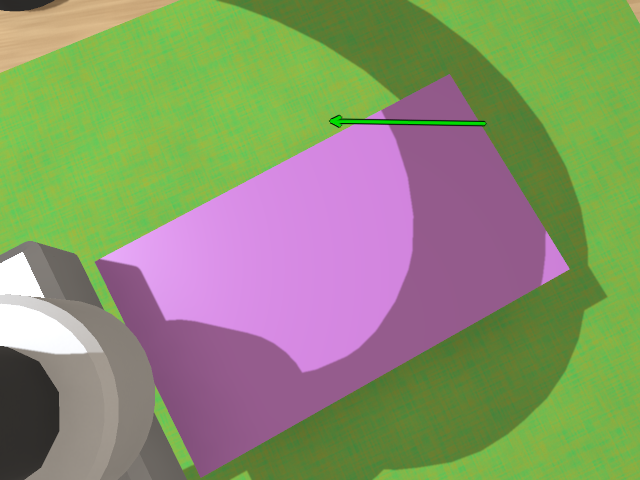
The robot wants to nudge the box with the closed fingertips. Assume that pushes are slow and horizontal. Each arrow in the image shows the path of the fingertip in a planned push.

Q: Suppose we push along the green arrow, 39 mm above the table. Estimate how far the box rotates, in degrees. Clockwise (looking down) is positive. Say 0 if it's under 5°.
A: -22
